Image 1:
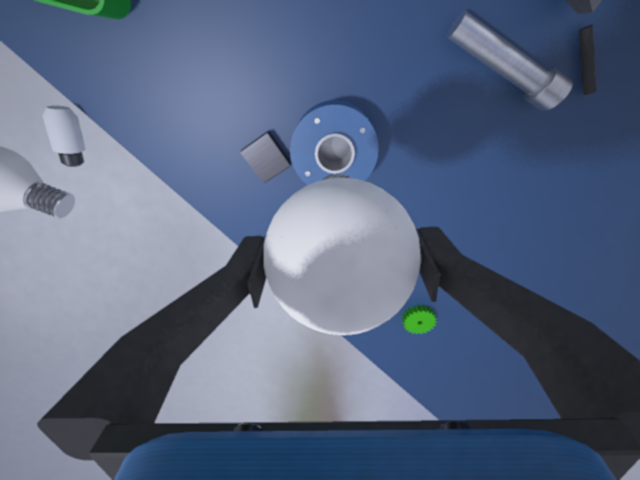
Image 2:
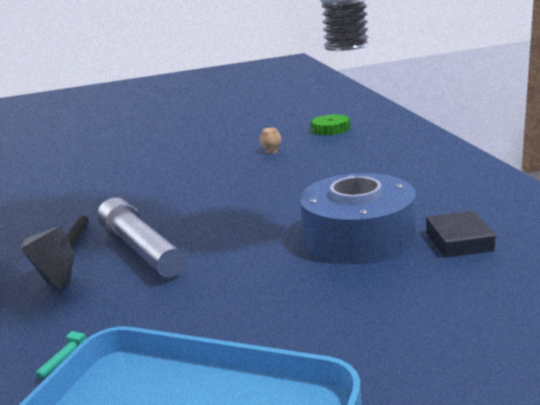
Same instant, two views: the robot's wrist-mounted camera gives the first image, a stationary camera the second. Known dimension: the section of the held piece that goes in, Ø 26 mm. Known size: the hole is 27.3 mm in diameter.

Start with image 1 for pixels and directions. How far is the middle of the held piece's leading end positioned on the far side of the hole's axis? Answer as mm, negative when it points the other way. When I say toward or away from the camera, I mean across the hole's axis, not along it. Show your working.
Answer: Image 1: leading end at [337, 194], hole at [334, 154]
Image 2: leading end at [346, 47], hole at [355, 185]
Let g be the gap along the axis, d the offset away from image 1's camera, and s the offset to the right in image 1
s ≈ 0.7 mm
In image 1 it looks 21.6 mm out along the axis: 0.26 g + 0.96 d = 21.6
In image 2 it looks 78.3 mm out along the axis: 0.92 g + 0.37 d + 0.12 s = 78.3
Solving: g = 85.3 mm, d = -0.6 mm
Final answer: -0.6
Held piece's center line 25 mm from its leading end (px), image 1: [338, 214]
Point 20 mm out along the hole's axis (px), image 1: [335, 161]
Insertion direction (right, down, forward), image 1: [0.03, -0.52, 0.86]
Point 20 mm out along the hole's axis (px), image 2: [353, 155]
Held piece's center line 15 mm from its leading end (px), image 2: [344, 19]
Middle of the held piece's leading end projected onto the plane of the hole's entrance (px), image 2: [353, 186]
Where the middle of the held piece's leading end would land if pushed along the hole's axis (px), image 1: [335, 153]
